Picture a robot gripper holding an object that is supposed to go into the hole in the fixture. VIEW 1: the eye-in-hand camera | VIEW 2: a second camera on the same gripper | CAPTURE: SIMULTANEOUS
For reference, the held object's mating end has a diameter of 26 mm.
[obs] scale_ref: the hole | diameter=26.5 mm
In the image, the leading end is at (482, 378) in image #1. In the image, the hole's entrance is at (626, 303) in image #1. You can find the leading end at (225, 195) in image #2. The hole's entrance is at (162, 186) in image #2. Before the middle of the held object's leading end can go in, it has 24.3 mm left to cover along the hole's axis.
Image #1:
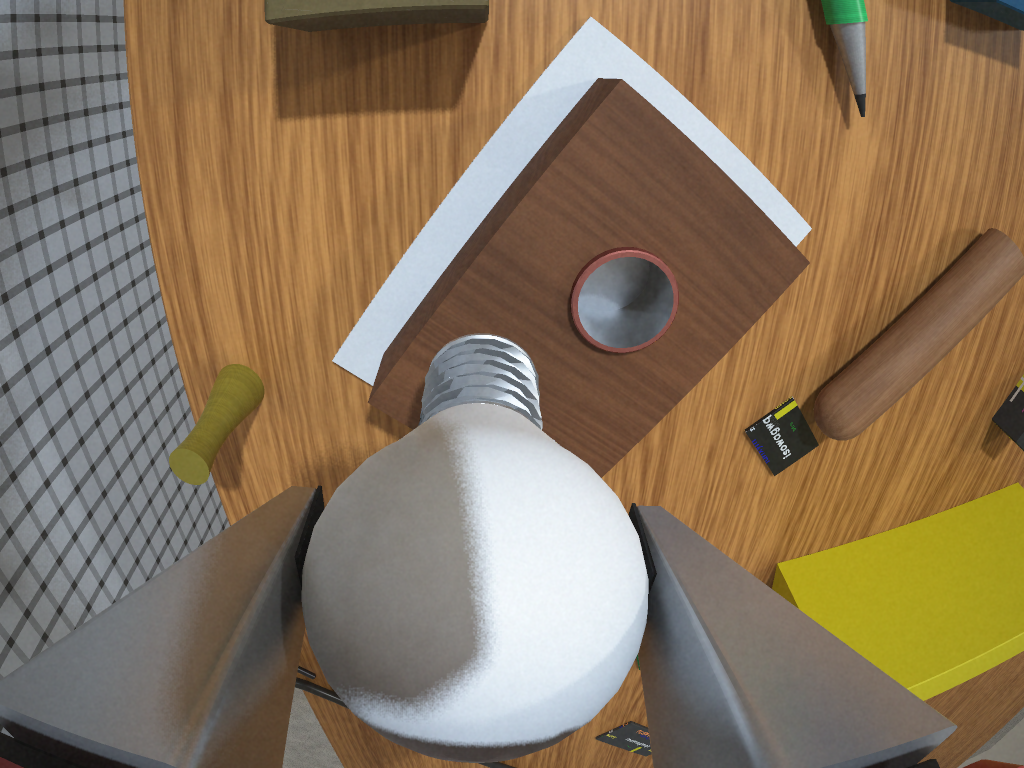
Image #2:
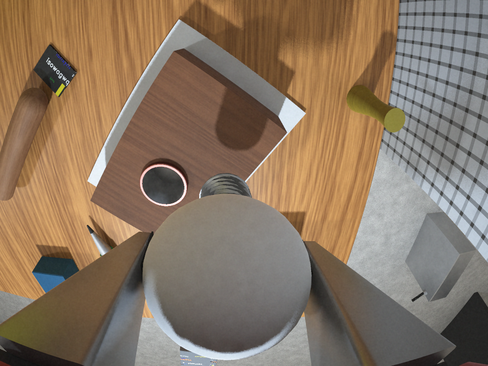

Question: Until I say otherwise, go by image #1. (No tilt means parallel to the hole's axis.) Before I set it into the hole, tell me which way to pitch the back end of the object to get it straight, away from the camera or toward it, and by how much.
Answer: Toward the camera by 5°

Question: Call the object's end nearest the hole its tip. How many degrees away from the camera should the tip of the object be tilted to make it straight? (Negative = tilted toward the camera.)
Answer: 5°

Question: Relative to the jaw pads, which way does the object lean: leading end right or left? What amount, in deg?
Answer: right, 1°

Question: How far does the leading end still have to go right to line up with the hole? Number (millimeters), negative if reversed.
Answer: 39

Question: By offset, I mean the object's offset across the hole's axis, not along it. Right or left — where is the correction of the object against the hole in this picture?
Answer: Right

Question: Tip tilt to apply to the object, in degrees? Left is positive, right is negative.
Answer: +3°

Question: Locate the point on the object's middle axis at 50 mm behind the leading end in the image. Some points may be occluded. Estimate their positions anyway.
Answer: (476, 553)

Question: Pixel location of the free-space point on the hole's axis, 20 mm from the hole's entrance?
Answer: (644, 336)

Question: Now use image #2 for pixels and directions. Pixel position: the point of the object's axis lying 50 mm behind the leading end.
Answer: (226, 261)

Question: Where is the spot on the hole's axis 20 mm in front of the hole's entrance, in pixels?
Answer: (155, 205)

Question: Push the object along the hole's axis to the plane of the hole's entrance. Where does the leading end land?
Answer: (226, 172)

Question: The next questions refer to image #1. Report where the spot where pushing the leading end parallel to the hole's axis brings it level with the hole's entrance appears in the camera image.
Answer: (482, 333)

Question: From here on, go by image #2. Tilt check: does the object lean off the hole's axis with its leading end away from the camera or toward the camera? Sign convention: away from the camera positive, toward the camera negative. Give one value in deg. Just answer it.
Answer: 6

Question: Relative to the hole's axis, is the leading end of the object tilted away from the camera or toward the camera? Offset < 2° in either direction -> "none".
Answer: away
